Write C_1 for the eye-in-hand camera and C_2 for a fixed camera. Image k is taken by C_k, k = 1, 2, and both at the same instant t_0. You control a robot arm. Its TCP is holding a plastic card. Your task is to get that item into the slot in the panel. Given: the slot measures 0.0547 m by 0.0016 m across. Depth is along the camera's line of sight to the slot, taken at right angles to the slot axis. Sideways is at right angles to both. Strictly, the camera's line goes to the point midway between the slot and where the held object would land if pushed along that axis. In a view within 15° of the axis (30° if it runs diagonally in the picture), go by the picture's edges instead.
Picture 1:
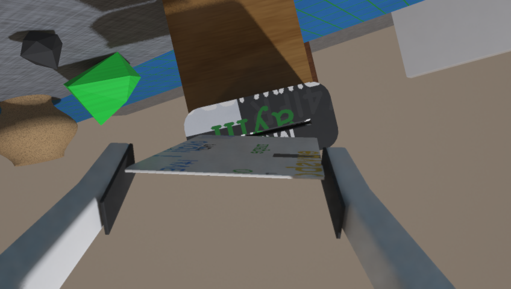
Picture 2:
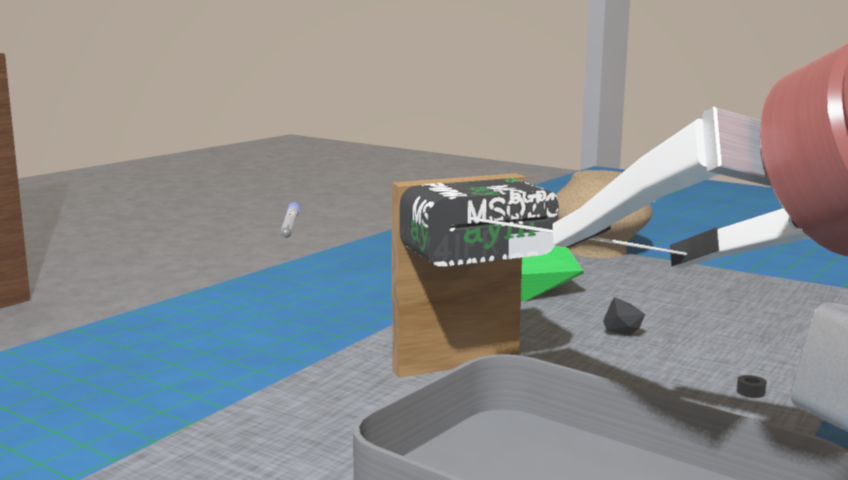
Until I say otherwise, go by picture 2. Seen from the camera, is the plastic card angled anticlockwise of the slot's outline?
No
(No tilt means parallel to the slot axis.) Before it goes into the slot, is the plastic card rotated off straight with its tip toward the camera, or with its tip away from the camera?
It's rotated with its tip toward the camera.
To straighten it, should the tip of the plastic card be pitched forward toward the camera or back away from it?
The tip should be pitched back away from the camera.
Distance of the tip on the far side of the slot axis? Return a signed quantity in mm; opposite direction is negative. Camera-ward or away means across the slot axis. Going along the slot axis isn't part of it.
-0.7
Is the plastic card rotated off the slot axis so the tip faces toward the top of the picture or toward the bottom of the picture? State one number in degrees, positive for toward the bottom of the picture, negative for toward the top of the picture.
+10
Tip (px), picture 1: (257, 137)
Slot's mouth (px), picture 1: (256, 134)
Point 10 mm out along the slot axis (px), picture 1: (256, 133)
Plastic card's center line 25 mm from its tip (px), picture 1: (250, 144)
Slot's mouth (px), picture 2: (500, 222)
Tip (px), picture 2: (513, 225)
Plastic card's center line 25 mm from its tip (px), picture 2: (547, 231)
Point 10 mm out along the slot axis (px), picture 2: (510, 227)
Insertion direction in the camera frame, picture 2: [-0.40, -0.24, 0.89]
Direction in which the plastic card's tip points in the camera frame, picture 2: [-0.55, -0.11, 0.83]
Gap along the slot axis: 13.7 mm
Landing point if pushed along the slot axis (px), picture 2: (500, 219)
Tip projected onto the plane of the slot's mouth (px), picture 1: (256, 137)
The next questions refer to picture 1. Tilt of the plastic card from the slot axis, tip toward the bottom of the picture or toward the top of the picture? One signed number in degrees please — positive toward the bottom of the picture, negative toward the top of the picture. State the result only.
-8
